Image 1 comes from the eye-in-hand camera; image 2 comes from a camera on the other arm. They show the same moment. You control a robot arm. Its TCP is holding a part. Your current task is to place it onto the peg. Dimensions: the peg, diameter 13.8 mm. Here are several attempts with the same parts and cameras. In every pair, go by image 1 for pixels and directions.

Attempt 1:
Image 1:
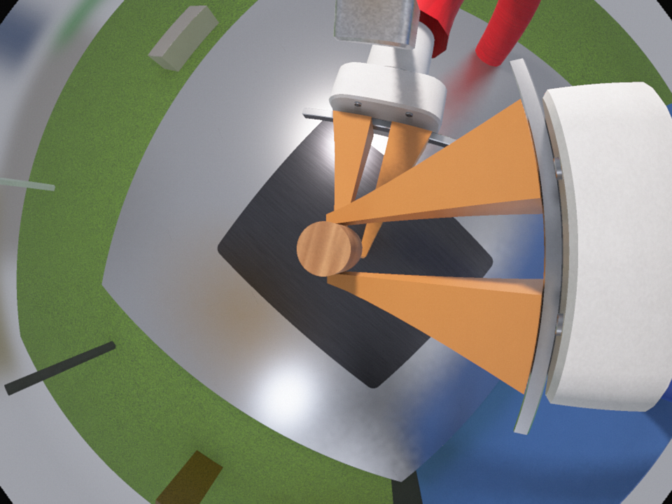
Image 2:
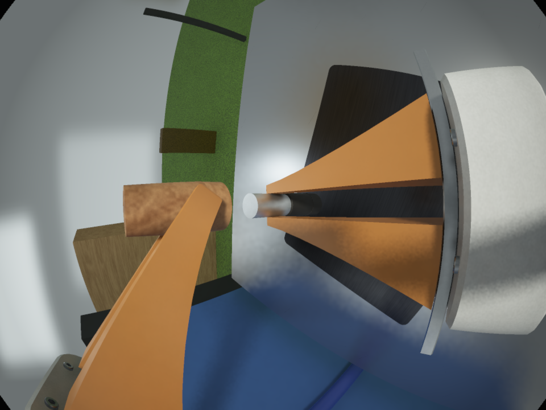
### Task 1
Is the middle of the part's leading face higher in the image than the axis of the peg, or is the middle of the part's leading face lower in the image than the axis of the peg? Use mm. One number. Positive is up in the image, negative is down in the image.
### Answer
2.0

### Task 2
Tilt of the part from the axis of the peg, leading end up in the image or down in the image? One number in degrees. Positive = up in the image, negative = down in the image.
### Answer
0

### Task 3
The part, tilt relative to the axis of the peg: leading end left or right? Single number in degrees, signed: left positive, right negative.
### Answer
1
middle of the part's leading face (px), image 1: (340, 248)
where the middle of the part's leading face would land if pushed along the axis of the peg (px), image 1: (346, 248)
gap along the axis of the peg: 19.8 mm

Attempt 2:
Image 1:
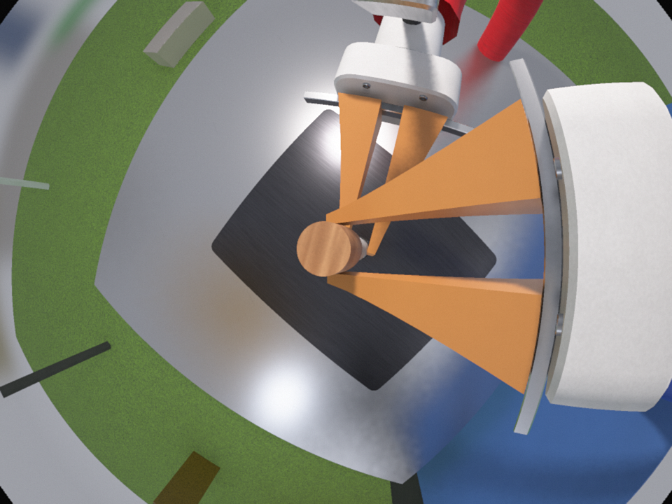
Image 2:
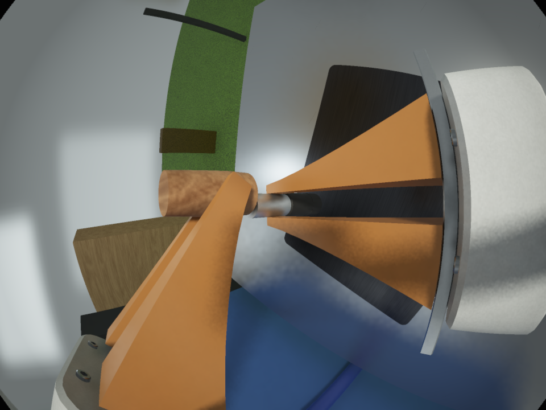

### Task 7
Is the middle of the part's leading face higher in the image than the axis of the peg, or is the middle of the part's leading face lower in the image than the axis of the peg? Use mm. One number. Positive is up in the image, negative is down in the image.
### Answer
0.2

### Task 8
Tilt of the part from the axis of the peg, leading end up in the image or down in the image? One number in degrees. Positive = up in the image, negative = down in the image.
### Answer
0

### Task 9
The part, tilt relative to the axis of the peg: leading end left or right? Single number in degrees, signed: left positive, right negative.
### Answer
0
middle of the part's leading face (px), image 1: (340, 248)
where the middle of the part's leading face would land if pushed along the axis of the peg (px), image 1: (341, 248)
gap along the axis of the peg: 2.0 mm

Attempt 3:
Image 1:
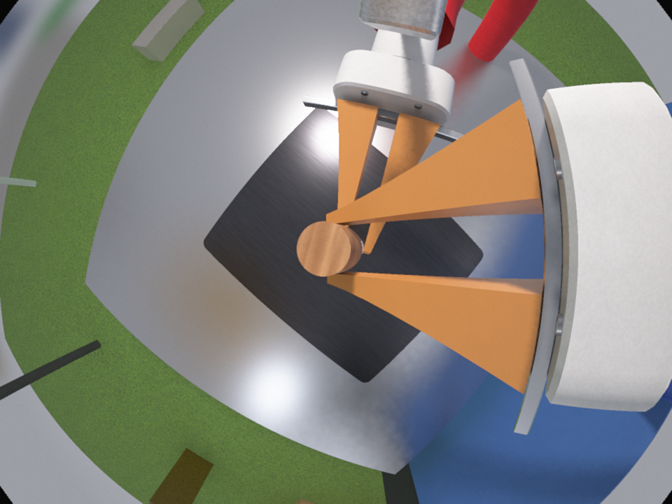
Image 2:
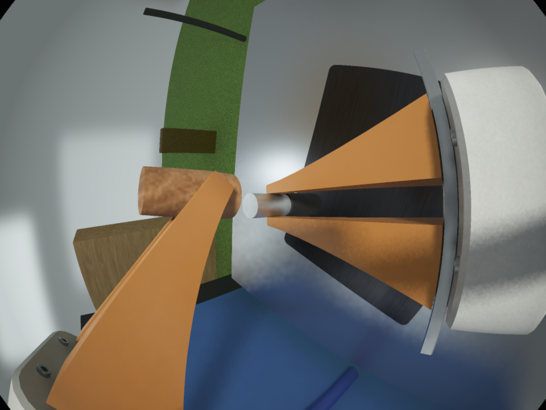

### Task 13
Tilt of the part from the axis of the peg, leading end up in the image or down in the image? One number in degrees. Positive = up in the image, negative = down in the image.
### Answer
-1

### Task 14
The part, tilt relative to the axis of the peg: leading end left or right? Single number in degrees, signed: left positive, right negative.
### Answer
-3
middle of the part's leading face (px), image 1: (340, 248)
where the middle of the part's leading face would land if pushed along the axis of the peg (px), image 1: (342, 248)
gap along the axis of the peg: 12.2 mm

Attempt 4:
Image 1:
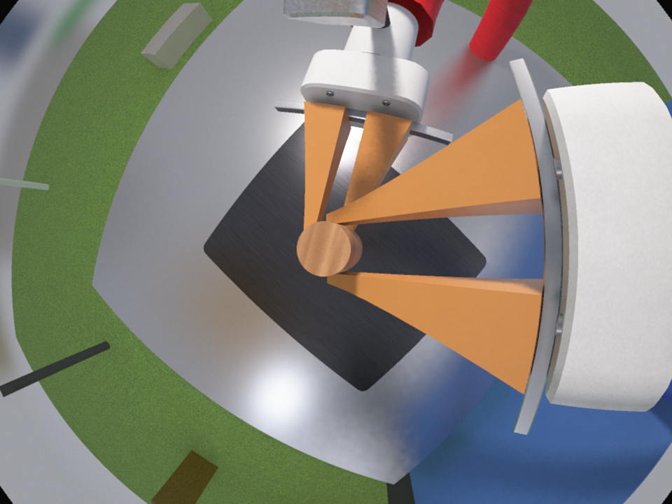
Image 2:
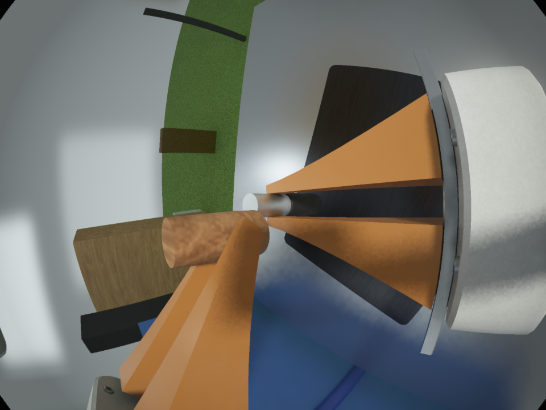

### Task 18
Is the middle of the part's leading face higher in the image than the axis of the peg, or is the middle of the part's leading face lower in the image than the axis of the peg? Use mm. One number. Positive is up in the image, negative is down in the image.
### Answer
3.4

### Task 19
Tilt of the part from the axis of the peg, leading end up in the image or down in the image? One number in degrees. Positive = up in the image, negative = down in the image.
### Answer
0

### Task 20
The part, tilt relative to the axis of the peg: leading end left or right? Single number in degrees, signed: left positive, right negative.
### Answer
0
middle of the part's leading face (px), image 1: (340, 248)
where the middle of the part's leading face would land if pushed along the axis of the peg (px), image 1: (341, 248)
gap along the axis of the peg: 3.1 mm
